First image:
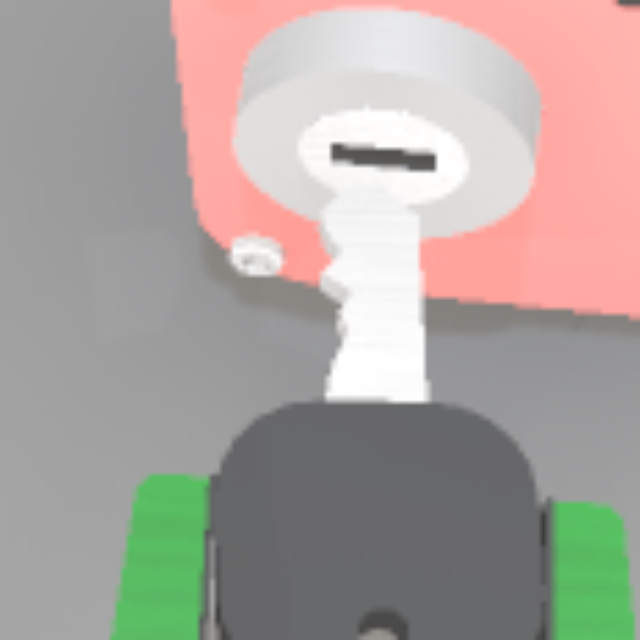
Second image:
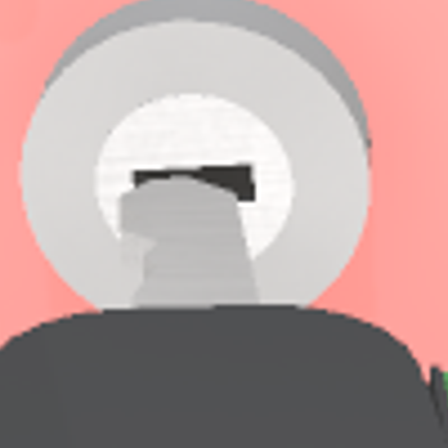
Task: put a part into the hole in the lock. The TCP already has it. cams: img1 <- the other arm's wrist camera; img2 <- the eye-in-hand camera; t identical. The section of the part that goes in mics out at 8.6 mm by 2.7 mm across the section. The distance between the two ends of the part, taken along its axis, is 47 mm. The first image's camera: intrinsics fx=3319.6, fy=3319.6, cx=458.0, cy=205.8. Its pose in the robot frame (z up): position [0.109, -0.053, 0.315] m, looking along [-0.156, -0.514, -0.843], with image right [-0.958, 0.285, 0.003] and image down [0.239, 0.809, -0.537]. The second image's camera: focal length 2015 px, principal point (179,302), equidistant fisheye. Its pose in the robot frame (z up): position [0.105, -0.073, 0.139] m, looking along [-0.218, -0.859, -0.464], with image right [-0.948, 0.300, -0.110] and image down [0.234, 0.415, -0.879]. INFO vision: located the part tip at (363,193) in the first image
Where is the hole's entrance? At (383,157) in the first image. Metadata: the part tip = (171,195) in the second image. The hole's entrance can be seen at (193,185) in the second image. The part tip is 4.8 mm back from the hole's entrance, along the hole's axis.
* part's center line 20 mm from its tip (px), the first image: (372,399)
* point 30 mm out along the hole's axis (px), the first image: (338,466)
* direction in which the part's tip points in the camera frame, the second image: [-0.06, -0.45, 0.89]
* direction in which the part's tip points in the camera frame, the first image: [-0.05, -0.84, 0.54]
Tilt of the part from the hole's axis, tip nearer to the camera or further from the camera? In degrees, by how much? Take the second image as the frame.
3° further
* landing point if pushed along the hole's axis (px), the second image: (177,167)
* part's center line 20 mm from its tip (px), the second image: (190,324)
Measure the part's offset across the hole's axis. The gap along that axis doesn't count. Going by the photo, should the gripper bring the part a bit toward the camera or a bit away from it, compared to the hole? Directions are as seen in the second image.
A bit away from the camera, 1.2 mm.
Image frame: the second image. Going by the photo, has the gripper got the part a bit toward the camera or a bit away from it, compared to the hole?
A bit toward the camera, 1.2 mm.
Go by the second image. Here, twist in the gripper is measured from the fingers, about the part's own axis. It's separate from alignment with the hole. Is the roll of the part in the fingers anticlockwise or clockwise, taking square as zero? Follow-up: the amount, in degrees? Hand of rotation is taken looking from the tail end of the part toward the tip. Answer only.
0°
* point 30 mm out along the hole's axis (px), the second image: (151,394)
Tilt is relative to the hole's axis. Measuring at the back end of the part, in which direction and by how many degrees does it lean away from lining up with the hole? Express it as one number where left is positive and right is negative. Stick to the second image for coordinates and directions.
-8°
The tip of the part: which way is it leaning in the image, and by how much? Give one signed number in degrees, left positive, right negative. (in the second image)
8°
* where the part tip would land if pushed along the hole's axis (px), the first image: (370,146)
